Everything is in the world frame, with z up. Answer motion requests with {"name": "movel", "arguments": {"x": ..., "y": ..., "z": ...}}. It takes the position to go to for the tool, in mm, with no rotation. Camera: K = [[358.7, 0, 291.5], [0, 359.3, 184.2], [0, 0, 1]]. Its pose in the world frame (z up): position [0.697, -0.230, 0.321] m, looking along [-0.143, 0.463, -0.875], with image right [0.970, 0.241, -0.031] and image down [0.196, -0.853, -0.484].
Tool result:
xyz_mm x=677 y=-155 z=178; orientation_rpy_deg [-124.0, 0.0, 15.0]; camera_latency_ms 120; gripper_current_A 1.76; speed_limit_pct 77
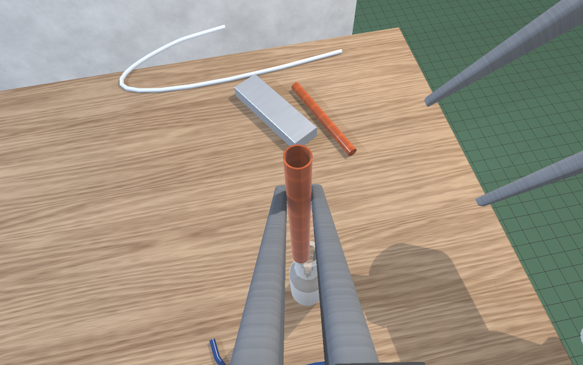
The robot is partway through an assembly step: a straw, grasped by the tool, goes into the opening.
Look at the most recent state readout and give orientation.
[-124.0, 0.0, 15.0]
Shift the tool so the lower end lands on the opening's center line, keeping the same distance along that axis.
{"name": "movel", "arguments": {"x": 681, "y": -153, "z": 178}}
